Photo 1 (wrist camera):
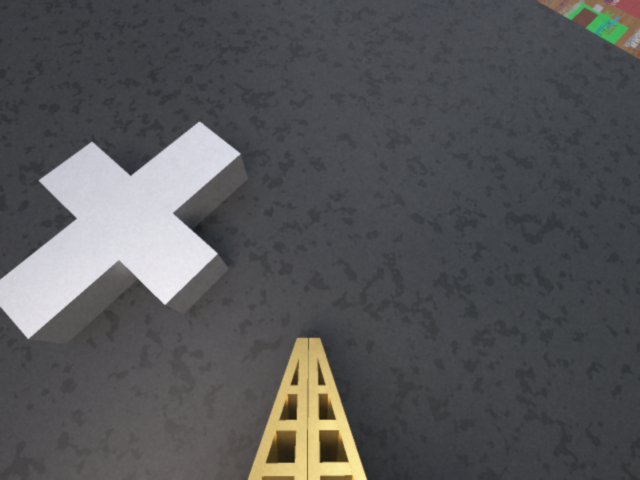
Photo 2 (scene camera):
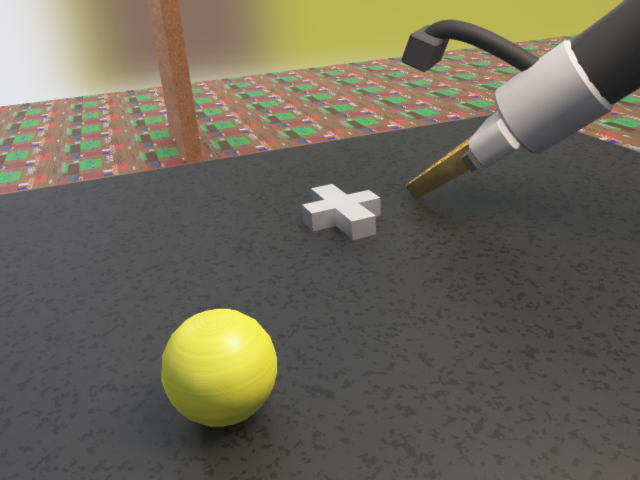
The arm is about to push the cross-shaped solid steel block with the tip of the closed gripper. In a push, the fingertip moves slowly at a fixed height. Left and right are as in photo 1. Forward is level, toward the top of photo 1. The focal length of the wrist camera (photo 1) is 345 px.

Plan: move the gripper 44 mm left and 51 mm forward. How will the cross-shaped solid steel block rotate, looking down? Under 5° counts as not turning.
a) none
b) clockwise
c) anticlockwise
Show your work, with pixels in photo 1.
The push goes from (308, 356) to (185, 202).
In photo 1, it goes mostly up.
The center of mass is at (136, 226).
The push's line passes right of the center of mass.
Pushing up, right of the center of mass, turns it counterclockwise.
Answer: c

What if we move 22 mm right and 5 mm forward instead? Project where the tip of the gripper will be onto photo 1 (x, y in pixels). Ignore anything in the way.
(380, 339)
